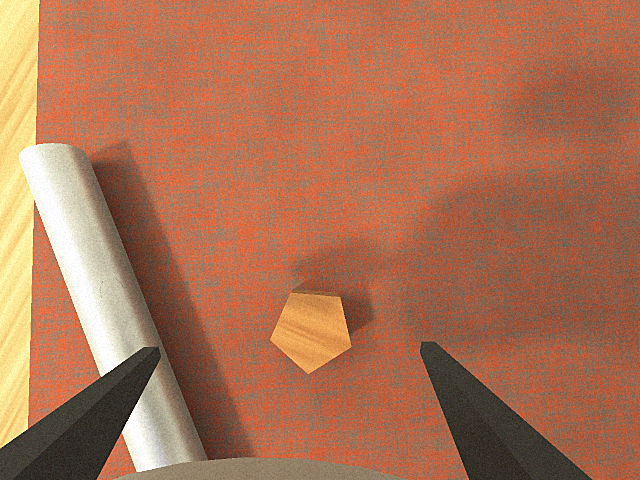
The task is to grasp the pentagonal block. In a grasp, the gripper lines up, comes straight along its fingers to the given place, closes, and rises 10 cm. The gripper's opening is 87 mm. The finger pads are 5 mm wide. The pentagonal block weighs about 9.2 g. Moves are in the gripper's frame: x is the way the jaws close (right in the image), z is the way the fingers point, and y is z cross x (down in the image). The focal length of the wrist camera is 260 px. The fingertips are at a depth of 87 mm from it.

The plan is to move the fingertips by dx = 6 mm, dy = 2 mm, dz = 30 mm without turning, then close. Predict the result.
The fingers miss it, and close on air.

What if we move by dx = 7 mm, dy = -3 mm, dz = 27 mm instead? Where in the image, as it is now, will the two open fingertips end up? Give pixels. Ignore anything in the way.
(209, 297) and (412, 295)

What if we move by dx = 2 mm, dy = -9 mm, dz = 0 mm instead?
(161, 330) and (431, 325)

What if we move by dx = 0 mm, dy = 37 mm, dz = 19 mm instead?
(200, 384) and (392, 379)

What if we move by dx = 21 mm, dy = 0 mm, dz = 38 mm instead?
(250, 289) and (433, 287)
